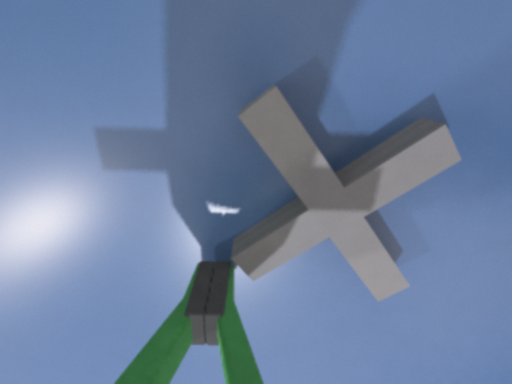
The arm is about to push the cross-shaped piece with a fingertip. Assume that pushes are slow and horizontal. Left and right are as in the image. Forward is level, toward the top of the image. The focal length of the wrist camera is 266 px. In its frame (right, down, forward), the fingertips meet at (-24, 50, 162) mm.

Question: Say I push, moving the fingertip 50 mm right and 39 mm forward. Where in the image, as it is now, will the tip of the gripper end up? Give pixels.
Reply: (303, 218)

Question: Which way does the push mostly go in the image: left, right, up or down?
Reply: right

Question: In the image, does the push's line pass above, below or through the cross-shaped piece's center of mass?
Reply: Through it

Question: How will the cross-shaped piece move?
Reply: It slides along with almost no turn.

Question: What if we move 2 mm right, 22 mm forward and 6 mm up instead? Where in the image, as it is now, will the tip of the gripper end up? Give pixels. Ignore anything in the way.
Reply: (215, 250)

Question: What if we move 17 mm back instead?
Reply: (217, 296)
